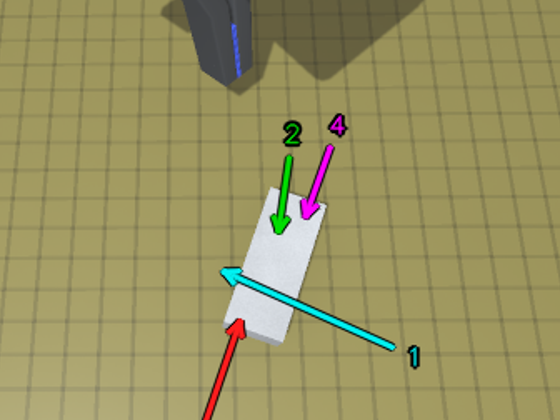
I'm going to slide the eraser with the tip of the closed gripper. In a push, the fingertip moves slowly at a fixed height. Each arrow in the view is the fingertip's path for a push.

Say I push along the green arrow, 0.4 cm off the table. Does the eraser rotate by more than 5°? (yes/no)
no
